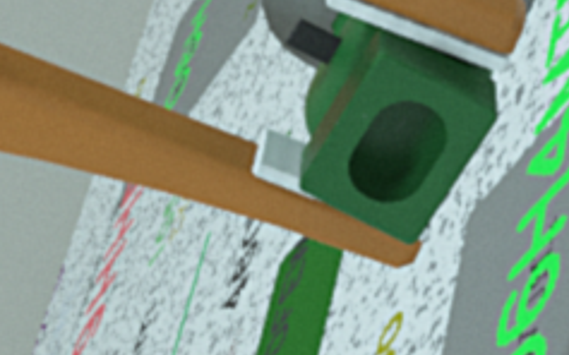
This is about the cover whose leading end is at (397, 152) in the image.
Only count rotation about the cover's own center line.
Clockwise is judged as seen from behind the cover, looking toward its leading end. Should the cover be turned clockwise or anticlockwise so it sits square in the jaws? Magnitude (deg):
8° clockwise

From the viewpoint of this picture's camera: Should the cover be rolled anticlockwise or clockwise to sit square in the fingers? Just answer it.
anticlockwise
